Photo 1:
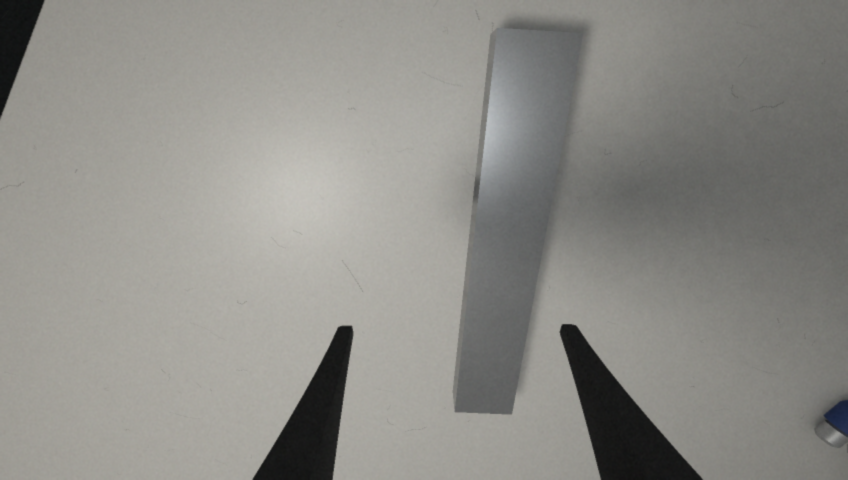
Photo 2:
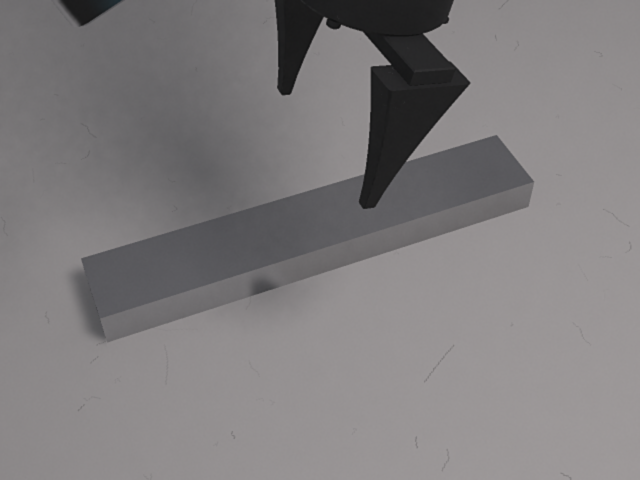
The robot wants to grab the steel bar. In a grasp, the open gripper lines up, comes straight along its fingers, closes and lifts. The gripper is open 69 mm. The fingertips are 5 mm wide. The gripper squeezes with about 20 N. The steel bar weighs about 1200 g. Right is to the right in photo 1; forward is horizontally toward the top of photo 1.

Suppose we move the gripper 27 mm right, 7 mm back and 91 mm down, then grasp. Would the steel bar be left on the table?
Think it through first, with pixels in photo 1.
Open fingertips: [431, 245] and [552, 244]
Their height above the table: 8 mm
Way in: clear.
The fingers overlap it by 11 mm from their tips.
Width at the pads: 37 mm
Once gripped, the pads press on it head-on.
Weight: about 1200 g
Center of mass: [502, 253]
The pads can hold that.
Answer: No

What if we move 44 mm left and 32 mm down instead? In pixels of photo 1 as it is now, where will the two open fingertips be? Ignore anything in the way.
[260, 283] and [427, 281]

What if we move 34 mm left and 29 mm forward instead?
[233, 250] and [460, 248]
